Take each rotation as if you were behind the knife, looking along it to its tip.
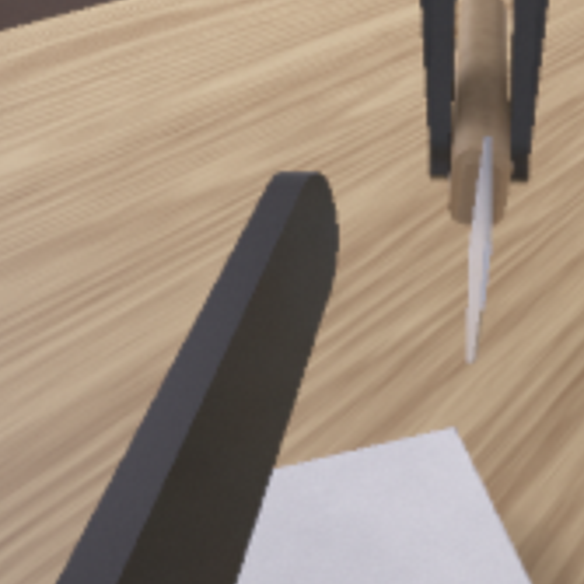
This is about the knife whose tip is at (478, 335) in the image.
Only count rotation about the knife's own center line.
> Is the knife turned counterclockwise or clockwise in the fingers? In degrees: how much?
Counterclockwise, 4.9°
